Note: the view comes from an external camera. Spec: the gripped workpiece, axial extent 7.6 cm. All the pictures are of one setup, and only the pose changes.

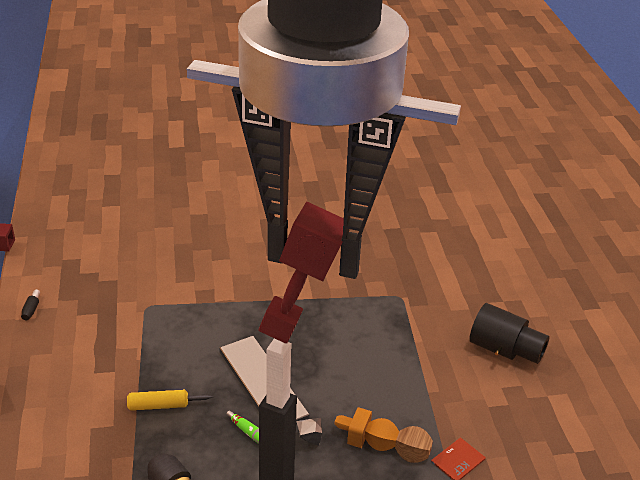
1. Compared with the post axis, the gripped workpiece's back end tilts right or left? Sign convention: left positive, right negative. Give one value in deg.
-18
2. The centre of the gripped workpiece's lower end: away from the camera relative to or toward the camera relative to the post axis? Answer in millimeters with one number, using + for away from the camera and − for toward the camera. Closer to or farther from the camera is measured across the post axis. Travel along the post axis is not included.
+0.3
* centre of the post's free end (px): (279, 346)

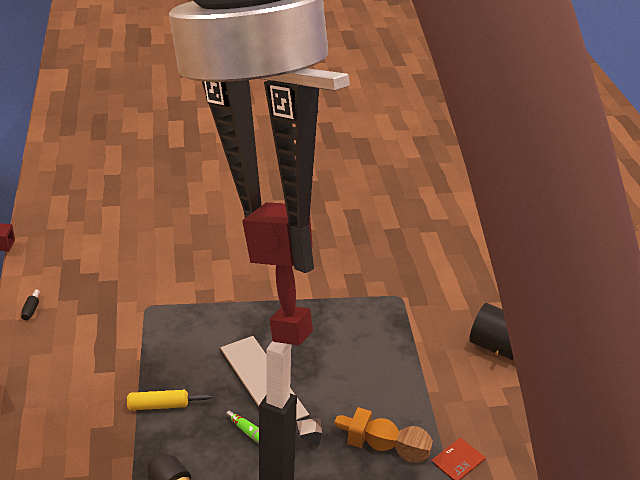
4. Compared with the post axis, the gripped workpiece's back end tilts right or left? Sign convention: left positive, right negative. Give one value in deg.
+8
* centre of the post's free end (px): (279, 346)

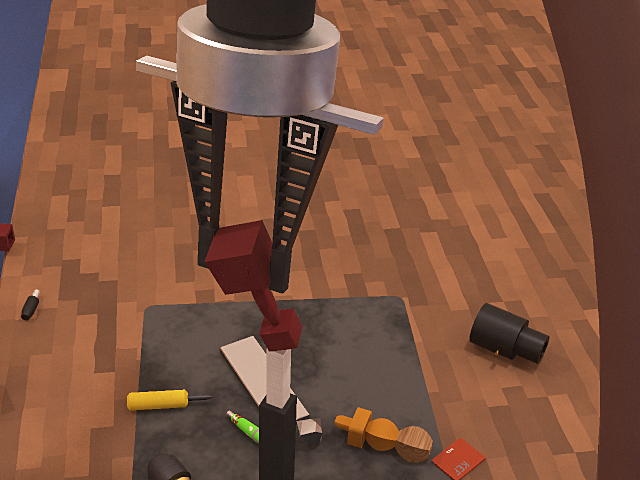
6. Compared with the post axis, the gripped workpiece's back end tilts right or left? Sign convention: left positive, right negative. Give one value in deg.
+22
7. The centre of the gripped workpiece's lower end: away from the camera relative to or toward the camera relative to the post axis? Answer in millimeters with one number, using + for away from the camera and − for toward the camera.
+0.2
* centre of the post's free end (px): (279, 346)

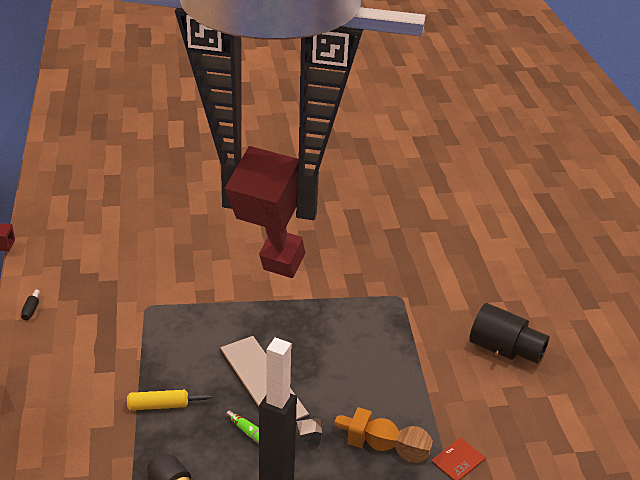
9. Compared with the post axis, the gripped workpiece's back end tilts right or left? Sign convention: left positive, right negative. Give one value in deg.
+8
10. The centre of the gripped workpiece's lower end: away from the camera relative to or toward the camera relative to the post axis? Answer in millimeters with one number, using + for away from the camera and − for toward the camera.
+4.3
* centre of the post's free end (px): (279, 346)

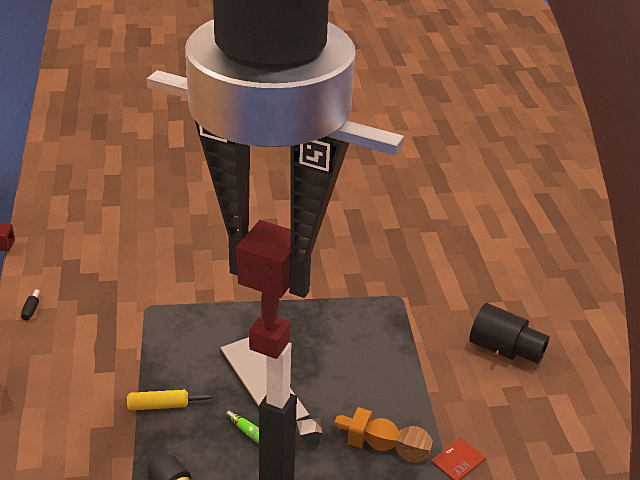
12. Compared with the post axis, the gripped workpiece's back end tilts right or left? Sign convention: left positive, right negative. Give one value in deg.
0
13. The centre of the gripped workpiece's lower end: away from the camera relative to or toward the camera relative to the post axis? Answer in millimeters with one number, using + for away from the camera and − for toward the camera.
-0.5
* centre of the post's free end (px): (279, 346)

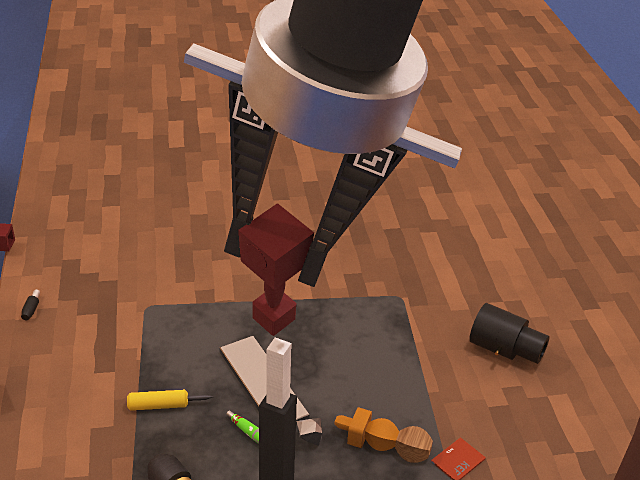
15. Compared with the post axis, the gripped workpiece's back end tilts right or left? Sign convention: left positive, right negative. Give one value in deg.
-1
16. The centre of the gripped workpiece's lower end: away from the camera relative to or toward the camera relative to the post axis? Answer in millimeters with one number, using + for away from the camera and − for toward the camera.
+3.7
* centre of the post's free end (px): (279, 346)

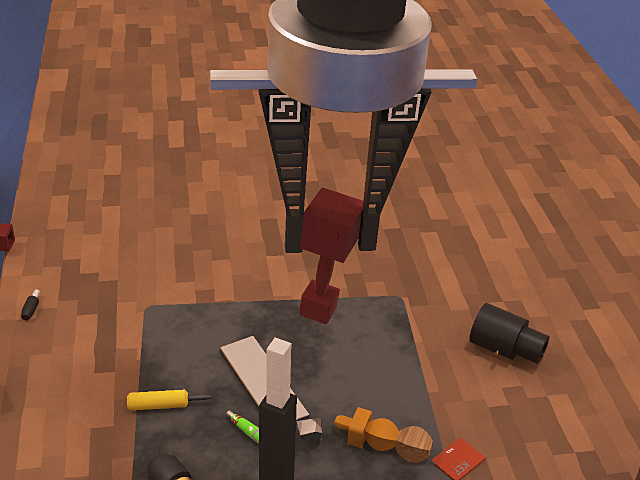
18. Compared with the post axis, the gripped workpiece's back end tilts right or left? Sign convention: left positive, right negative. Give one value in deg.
-5
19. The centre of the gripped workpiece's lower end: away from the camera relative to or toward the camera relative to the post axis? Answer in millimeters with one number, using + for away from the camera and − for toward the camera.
+23.0
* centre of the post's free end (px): (279, 346)

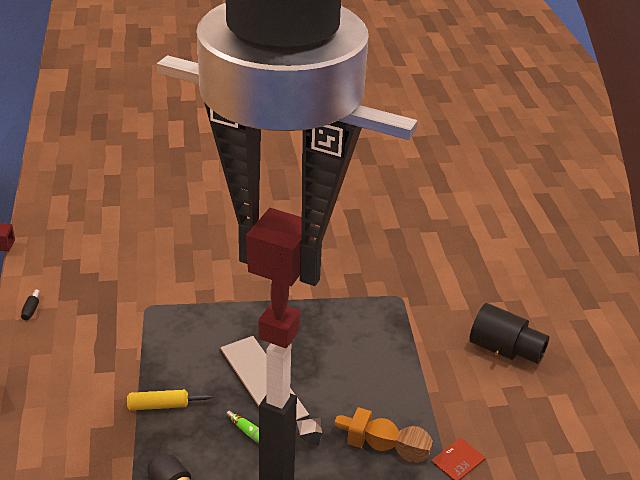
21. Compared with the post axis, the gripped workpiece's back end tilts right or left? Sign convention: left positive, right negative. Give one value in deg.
0
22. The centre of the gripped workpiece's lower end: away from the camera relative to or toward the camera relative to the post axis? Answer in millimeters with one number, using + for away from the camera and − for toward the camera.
0.0
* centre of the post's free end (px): (279, 346)
